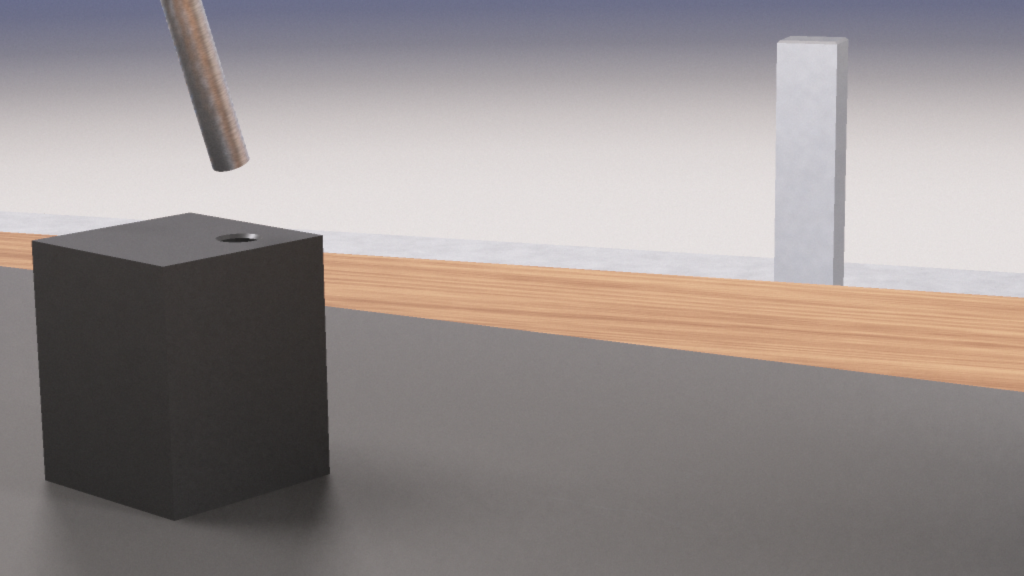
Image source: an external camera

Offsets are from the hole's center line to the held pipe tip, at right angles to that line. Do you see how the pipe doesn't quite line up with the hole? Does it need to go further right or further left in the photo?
It needs to go further right.
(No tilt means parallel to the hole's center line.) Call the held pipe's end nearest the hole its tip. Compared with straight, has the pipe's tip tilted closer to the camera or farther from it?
Farther from the camera.
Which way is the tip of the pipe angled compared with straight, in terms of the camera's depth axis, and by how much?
Away from the camera, 13°
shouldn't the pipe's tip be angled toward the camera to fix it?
yes
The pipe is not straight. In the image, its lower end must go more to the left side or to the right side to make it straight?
left
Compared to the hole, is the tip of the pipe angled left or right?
Right.
